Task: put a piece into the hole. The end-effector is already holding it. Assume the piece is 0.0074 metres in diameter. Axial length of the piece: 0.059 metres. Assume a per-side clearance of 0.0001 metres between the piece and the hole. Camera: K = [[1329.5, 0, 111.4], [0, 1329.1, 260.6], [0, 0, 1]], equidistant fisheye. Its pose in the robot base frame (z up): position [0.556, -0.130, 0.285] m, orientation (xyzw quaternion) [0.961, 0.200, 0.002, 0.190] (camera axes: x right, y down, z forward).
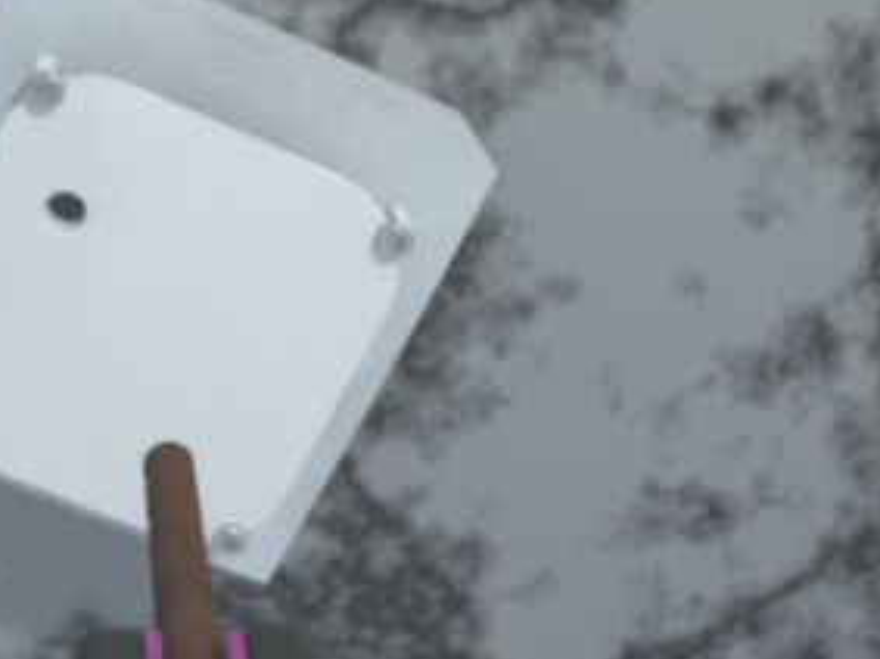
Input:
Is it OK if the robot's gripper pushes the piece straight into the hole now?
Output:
Not yet. Tilt the piece's back end 5° left, pivoting on its leading end. Shift the piece 24 mm left and 13 mm towards the camera. Then push it straight in.
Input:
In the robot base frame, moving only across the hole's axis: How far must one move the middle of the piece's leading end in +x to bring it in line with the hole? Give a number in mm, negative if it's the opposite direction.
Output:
-26
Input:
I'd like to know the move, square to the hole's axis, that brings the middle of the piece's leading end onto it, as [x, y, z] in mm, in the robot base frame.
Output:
[-25.8, 6.8, 0.0]
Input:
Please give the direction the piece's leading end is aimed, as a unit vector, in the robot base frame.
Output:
[-0.09, -0.03, -1.00]
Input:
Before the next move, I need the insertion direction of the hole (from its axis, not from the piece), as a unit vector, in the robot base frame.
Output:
[0.00, 0.00, -1.00]
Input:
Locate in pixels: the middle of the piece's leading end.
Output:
(168, 463)
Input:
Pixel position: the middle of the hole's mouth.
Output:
(65, 212)
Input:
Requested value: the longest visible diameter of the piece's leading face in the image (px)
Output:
51
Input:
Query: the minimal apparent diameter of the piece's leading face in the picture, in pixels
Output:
44
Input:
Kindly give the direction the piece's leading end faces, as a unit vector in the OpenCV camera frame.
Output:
[-0.02, -0.37, 0.93]
